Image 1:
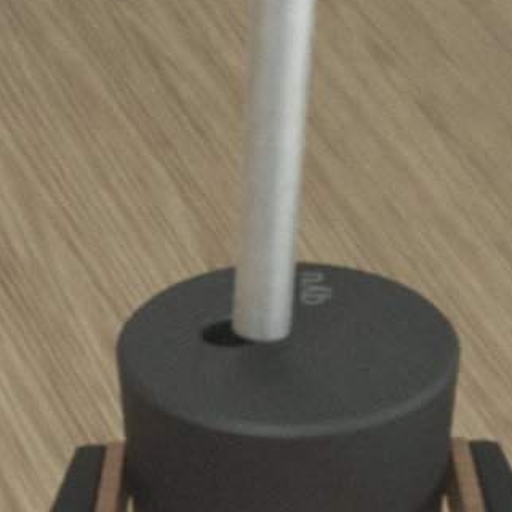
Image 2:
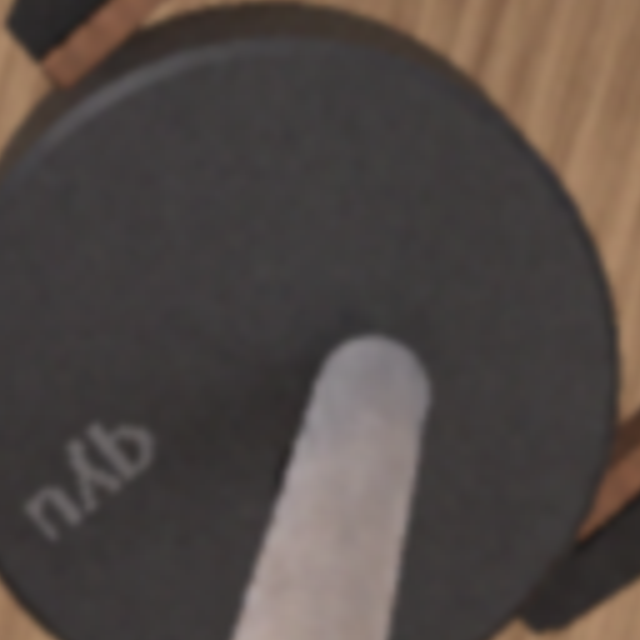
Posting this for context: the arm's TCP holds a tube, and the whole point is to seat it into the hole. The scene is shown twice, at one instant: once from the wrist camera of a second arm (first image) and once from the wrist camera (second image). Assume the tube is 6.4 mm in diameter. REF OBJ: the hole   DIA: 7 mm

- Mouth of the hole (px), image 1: (229, 330)
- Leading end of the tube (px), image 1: (261, 328)
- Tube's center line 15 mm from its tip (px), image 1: (270, 195)
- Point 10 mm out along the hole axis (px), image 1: (227, 251)
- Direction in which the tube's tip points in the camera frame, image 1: [-0.06, 0.83, 0.55]
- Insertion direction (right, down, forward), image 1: [0.01, 0.78, 0.62]
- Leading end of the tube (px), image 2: (372, 392)
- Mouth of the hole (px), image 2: (339, 489)
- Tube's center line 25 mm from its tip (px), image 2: (348, 489)
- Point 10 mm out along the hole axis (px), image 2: (350, 528)
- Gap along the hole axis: 3 mm
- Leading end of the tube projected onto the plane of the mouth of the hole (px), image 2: (368, 382)
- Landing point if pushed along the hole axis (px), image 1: (261, 353)
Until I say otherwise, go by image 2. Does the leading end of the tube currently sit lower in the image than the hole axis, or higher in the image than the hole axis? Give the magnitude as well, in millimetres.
6 mm higher
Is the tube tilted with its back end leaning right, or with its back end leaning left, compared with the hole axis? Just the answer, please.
Left
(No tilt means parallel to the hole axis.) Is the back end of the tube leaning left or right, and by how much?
Left, 7°
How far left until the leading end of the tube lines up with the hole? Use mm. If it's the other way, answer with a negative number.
1
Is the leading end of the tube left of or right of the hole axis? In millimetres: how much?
1 mm right
